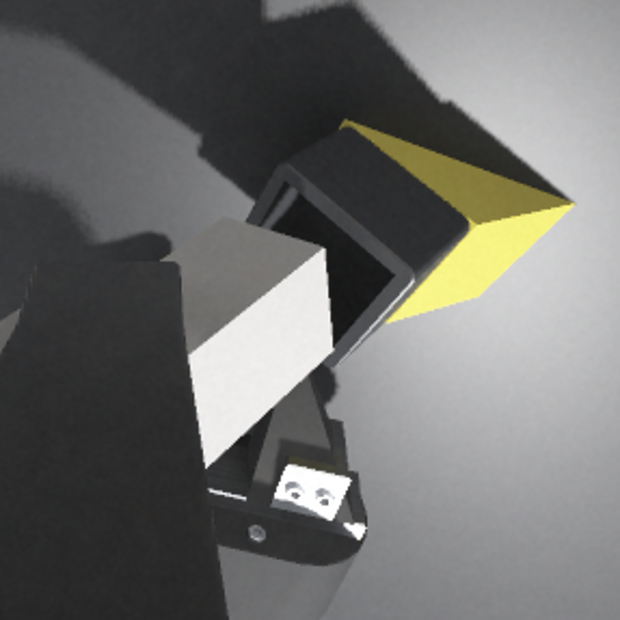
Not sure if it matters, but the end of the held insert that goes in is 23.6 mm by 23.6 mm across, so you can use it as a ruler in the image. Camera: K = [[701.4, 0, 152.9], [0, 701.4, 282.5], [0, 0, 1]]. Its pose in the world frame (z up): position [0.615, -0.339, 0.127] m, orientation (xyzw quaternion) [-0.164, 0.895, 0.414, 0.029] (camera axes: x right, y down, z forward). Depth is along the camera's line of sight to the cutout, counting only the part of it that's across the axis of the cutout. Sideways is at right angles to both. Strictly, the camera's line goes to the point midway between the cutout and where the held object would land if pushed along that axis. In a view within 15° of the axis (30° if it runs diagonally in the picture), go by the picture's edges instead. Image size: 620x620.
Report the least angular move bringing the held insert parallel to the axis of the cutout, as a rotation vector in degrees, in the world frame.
[6, 0, -4]
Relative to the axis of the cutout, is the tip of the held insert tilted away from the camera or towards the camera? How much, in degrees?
8° towards
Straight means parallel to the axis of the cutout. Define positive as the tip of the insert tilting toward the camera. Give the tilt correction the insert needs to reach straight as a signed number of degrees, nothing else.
-8
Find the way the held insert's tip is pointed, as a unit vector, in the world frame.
[-0.56, -0.14, -0.82]
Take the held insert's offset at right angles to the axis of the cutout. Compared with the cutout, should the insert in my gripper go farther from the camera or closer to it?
It should go closer to the camera.
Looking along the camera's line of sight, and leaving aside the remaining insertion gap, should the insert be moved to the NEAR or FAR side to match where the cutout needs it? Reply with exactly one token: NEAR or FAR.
NEAR
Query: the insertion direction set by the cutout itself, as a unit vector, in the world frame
[-0.56, 0.00, -0.83]
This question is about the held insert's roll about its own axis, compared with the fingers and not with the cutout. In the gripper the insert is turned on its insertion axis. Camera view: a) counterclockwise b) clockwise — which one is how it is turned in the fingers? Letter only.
a
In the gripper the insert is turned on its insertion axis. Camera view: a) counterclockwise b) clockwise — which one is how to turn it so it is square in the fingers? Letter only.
b
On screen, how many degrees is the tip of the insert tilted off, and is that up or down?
2°, up
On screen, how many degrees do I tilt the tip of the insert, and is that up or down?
2°, down
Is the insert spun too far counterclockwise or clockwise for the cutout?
Counterclockwise
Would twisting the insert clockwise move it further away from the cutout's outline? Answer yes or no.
No
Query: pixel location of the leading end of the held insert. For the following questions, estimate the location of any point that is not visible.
(281, 280)
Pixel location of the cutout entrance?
(306, 271)
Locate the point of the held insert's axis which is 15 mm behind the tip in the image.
(230, 321)
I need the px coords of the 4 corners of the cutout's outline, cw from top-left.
(284, 180), (395, 275), (326, 354), (234, 268)
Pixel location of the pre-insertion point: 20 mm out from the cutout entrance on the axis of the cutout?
(245, 317)
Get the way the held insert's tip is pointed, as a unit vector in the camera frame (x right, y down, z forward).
[0.72, -0.50, 0.48]
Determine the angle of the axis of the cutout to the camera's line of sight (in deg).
43
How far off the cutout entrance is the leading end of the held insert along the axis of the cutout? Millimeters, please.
6 mm
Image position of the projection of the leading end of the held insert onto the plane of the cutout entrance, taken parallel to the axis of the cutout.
(298, 267)
